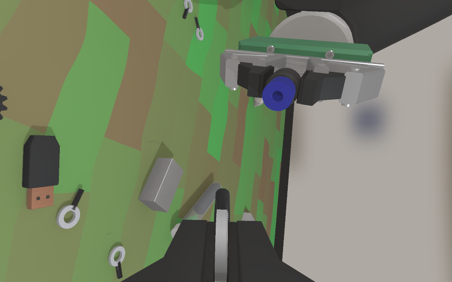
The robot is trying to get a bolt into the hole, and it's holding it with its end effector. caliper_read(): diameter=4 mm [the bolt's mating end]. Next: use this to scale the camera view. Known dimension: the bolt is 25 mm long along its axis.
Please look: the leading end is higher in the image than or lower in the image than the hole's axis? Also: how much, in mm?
13 mm lower
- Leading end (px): [222, 193]
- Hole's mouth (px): [277, 96]
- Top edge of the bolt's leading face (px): [222, 187]
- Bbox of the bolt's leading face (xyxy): [215, 187, 229, 199]
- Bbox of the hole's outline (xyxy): [271, 91, 282, 101]
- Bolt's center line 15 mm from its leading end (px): [221, 233]
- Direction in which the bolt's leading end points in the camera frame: [0.00, -0.43, 0.90]
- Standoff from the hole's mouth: 57 mm
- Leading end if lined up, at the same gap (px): [236, 156]
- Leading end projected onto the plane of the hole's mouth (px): [266, 122]
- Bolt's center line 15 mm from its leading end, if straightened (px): [199, 230]
